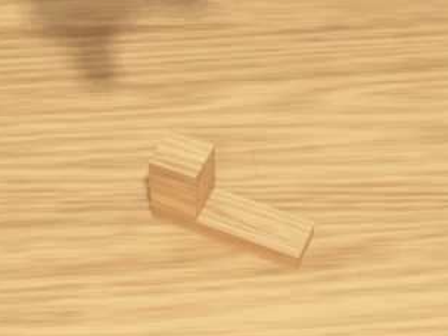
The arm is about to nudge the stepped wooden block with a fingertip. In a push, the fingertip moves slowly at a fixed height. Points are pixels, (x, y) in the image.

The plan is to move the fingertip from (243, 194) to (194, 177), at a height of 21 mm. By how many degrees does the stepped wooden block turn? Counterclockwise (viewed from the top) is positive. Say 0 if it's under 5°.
28
